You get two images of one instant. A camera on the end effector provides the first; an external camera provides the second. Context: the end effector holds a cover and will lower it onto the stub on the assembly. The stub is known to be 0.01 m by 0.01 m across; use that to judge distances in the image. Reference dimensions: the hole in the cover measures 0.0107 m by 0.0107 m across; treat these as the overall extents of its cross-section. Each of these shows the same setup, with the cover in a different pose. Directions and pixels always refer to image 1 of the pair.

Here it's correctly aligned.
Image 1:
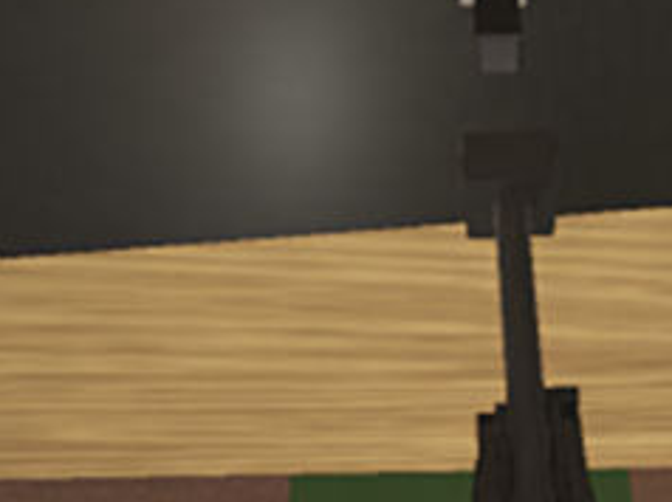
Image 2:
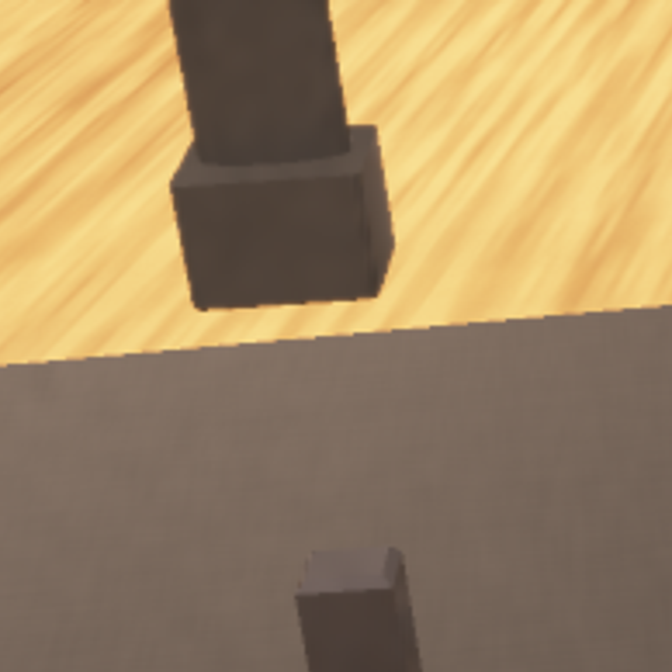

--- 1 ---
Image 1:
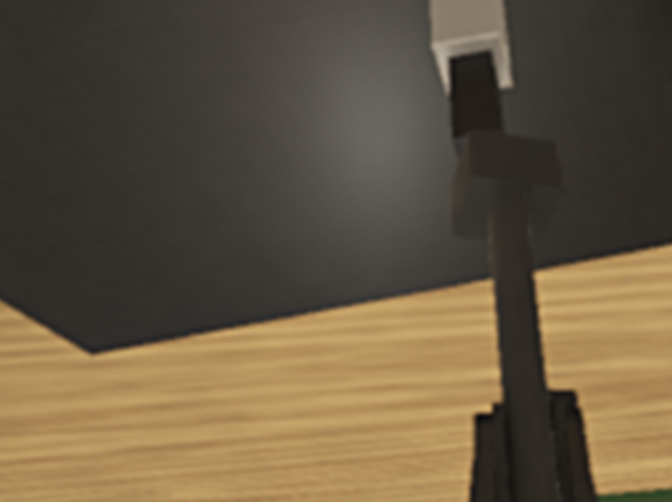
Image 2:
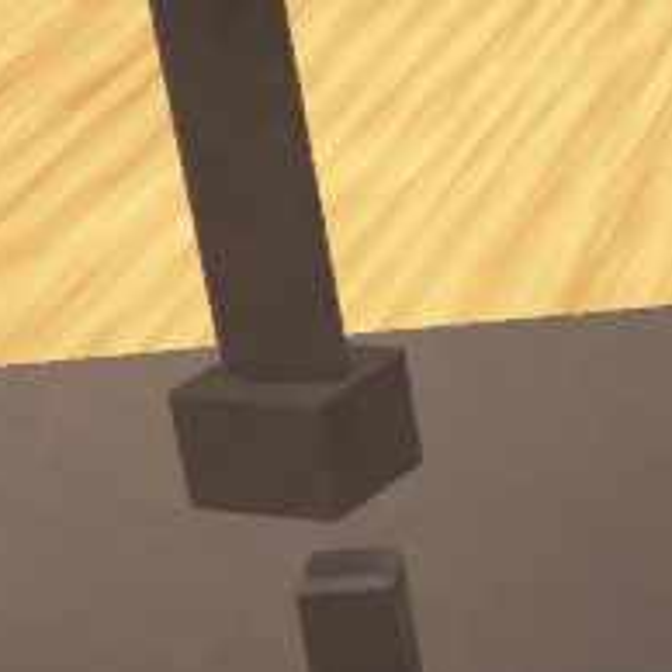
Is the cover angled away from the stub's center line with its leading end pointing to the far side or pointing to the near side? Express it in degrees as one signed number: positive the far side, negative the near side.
0.5
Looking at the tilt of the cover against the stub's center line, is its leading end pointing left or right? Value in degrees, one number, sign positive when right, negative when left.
0.1
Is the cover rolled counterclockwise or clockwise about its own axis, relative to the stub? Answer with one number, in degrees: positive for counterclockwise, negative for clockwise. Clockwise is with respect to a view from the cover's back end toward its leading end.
-25.4
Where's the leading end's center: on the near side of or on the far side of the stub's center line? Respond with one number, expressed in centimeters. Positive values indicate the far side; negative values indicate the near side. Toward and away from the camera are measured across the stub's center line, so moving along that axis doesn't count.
-0.39

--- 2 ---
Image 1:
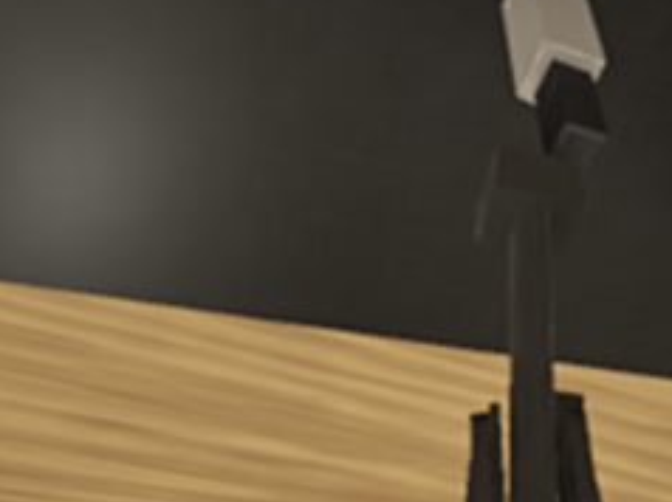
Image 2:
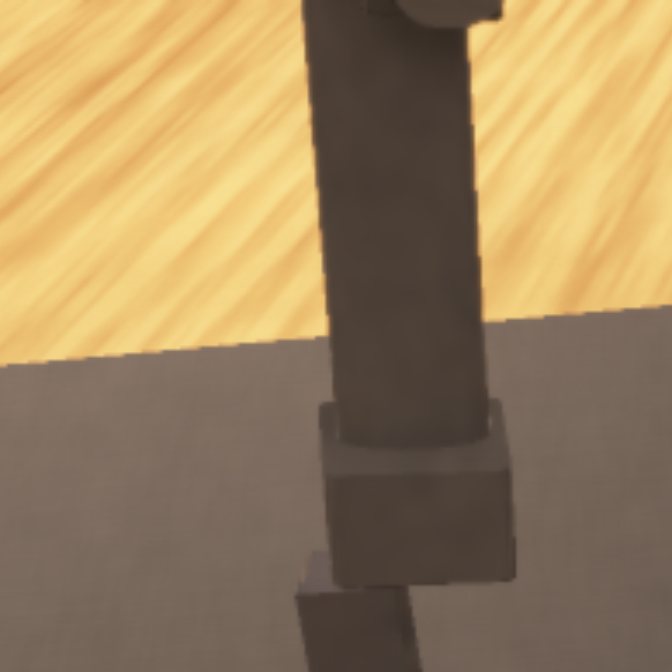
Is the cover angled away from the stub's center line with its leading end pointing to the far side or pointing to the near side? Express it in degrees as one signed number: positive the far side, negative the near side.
-2.6
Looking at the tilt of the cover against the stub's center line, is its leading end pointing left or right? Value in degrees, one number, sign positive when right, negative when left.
6.0
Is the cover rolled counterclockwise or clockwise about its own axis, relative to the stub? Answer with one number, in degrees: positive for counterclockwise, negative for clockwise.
7.2
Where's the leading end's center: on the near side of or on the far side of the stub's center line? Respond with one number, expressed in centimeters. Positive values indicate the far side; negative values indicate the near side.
0.29
